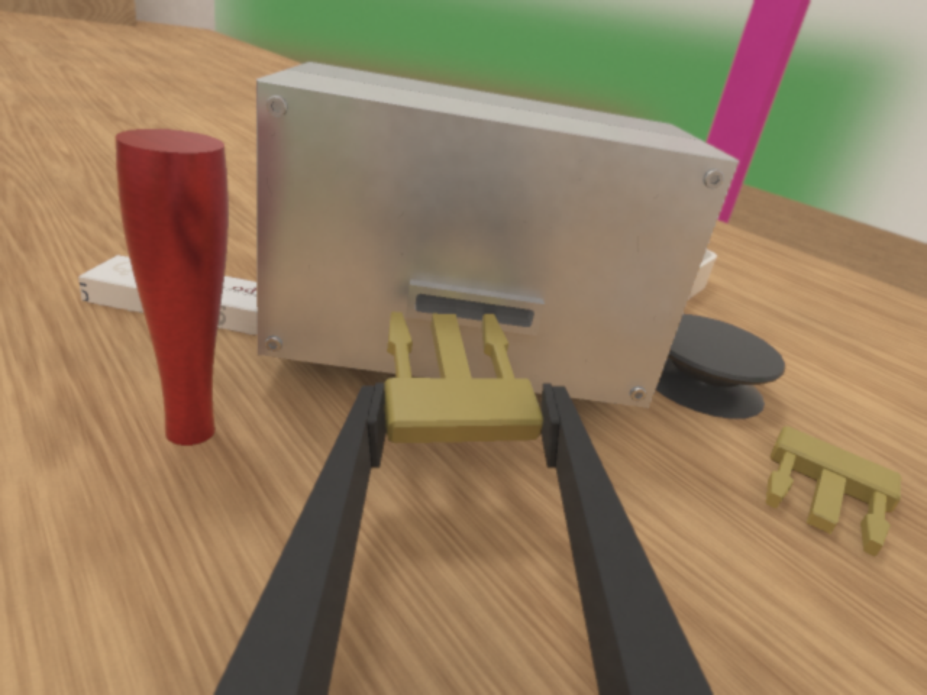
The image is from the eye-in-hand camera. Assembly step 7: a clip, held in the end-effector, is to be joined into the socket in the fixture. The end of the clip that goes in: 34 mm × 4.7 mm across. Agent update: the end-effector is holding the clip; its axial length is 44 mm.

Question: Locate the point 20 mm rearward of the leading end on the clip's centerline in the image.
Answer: [453, 365]
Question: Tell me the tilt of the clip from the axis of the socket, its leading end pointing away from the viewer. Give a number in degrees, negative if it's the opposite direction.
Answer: -13
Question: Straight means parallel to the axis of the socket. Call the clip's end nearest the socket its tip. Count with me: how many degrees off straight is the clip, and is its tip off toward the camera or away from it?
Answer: 13 degrees, toward the camera.
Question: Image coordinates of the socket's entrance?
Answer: [474, 310]
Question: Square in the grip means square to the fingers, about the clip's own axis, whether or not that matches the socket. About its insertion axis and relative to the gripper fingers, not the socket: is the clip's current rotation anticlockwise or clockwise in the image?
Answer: clockwise
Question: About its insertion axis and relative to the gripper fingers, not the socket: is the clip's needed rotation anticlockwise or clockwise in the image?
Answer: anticlockwise
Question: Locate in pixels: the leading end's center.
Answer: [442, 319]
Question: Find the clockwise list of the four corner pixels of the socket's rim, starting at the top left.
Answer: [416, 292], [535, 310], [531, 328], [414, 311]
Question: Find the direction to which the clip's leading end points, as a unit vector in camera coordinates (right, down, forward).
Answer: [-0.16, -0.65, 0.74]
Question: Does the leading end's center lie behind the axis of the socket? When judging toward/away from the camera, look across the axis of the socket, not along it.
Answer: yes
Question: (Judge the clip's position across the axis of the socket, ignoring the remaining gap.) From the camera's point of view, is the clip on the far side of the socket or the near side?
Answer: The far side
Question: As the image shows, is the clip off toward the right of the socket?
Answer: No
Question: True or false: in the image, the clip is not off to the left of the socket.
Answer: False
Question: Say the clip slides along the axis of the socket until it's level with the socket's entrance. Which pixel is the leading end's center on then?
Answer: [443, 314]
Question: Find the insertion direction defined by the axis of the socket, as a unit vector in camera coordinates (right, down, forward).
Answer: [0.00, -0.48, 0.88]
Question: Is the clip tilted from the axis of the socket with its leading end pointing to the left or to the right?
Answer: left
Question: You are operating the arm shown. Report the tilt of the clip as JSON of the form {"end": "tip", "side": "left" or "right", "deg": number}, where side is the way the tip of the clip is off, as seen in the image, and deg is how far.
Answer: {"end": "tip", "side": "left", "deg": 10}
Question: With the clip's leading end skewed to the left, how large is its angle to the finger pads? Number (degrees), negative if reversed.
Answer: 9
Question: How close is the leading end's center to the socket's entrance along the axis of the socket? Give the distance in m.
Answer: 0.0035 m
